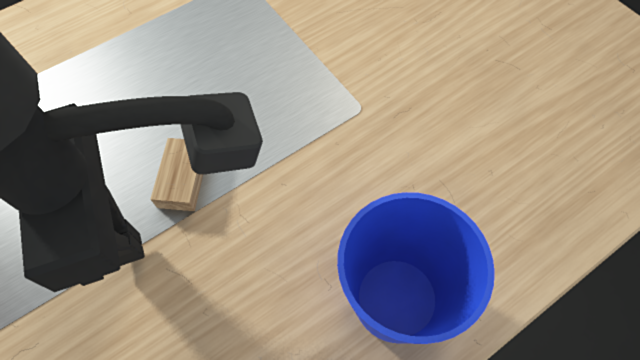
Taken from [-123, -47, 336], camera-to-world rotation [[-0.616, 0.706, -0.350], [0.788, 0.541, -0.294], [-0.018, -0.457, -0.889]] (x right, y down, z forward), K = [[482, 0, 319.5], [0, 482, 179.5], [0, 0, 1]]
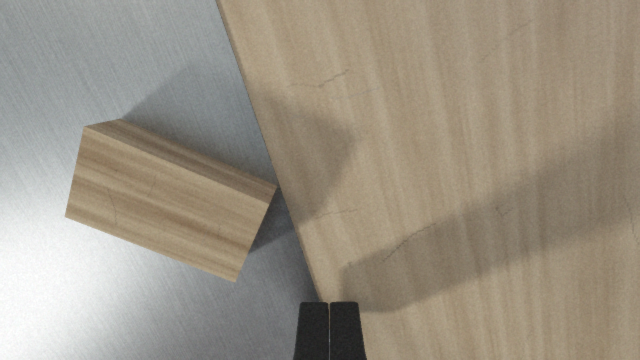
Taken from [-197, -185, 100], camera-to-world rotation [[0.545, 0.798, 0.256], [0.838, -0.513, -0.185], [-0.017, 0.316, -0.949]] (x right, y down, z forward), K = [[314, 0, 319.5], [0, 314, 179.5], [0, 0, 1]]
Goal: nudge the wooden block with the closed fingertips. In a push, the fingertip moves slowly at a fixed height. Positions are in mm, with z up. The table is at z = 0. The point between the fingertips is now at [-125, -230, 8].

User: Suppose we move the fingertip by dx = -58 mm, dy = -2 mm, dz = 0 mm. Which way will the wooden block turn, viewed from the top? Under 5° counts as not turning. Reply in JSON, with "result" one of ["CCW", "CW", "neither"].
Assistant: {"result": "CCW"}
